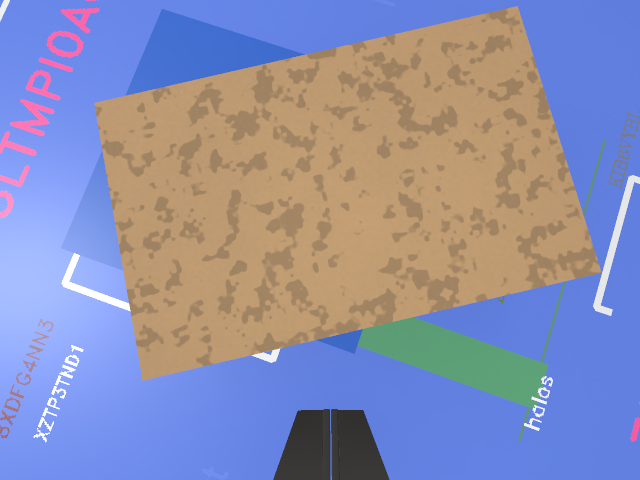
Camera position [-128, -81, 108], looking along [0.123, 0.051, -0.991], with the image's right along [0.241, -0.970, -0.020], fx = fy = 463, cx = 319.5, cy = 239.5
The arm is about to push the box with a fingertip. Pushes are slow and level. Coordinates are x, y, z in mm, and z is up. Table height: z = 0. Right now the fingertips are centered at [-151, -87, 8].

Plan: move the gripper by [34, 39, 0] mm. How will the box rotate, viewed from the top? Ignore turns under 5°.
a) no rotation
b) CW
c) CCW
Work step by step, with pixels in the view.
The push goes from [330, 418] to [195, 218].
In the view, it goes mostly up.
The center of mass is at [336, 207]. Projected to the push's height, it's at [336, 215].
The push's line passes left of the center of mass.
Pushing up, left of the center of mass, turns it clockwise.
Answer: b
